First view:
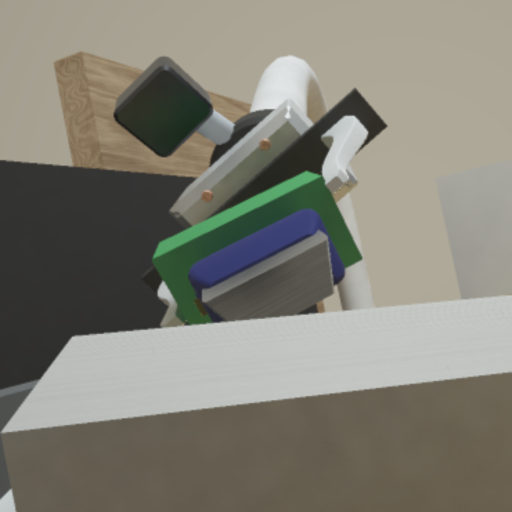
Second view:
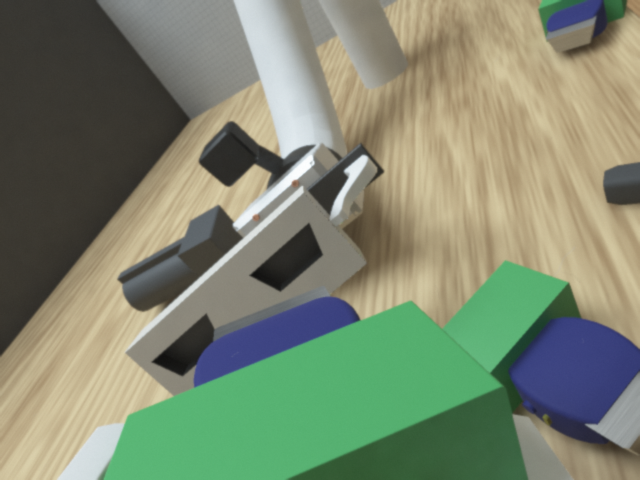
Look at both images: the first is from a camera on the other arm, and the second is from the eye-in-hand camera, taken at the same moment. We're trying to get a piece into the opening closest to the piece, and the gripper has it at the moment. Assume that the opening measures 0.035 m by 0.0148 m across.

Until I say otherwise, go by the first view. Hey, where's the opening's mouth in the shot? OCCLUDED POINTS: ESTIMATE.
(263, 432)
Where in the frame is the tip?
(279, 293)
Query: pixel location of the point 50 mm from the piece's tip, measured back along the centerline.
(261, 257)
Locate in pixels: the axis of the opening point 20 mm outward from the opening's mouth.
(264, 372)
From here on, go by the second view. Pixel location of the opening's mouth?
(290, 261)
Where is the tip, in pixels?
(277, 325)
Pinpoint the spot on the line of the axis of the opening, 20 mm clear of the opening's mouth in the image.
(289, 275)
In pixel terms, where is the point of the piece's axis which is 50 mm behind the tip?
(303, 433)
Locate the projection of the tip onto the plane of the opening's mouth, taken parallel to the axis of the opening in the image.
(283, 266)
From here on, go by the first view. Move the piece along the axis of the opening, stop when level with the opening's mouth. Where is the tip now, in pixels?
(287, 428)
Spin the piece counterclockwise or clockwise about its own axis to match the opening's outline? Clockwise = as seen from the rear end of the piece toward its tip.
Counterclockwise
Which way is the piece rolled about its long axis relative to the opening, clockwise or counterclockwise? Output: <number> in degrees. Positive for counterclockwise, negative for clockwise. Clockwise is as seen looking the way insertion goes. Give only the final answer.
-22
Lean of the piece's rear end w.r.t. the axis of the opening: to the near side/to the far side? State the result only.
Far side
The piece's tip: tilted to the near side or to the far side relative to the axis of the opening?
Near side
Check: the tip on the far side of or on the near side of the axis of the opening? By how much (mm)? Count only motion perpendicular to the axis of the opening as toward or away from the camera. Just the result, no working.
Near side, 0.4 mm
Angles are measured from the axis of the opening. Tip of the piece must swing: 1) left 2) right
1
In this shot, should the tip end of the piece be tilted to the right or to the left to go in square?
It should be tilted to the left.
